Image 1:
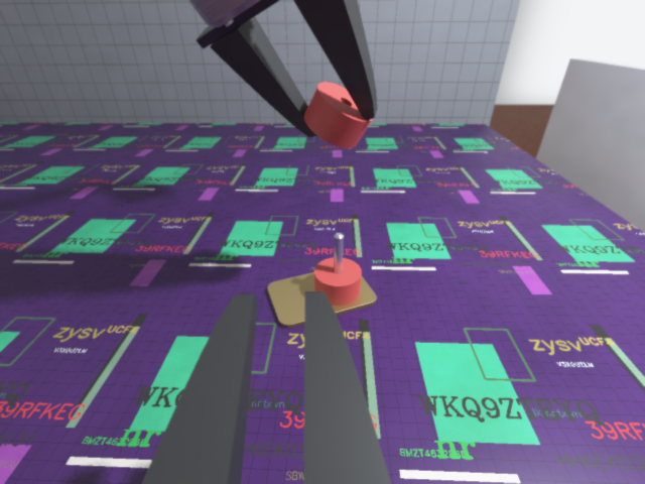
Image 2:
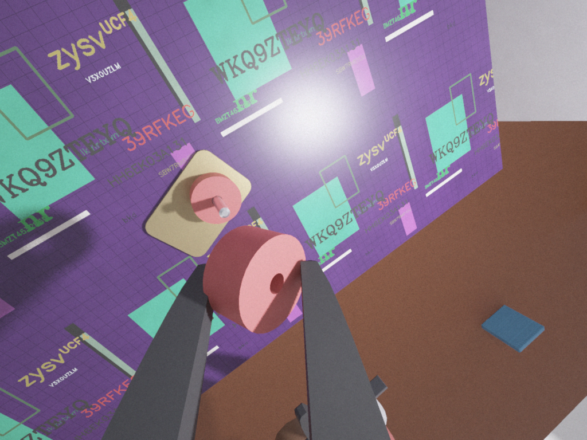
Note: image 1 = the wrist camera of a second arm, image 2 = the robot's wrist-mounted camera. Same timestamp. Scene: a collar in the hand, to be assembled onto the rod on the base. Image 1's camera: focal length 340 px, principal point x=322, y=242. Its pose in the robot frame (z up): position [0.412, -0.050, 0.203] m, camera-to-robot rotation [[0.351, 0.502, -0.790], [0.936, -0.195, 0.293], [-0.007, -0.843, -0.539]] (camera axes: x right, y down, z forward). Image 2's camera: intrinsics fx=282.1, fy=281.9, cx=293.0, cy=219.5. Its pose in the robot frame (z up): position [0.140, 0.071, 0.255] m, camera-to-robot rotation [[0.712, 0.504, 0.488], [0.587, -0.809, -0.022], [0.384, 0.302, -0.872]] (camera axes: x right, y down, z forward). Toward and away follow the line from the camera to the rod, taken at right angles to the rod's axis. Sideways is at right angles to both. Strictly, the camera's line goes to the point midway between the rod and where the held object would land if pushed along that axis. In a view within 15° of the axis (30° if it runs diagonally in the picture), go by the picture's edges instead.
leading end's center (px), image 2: x=241, y=269
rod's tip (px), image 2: x=225, y=213
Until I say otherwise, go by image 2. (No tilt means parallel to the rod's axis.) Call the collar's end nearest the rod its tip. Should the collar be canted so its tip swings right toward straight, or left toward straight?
Right
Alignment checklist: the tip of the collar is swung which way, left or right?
left
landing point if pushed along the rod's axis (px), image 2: x=215, y=216
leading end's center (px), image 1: x=331, y=129
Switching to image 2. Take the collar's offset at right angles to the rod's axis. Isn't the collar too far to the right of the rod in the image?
No
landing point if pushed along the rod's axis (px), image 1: x=330, y=232
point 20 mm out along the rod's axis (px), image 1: x=339, y=211
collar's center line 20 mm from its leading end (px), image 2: x=275, y=283
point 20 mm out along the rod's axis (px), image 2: x=230, y=222
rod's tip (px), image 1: x=338, y=234
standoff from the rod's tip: 81.3 mm
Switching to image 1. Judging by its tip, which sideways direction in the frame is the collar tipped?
Left
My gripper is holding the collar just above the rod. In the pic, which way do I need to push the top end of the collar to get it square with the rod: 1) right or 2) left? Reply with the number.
2
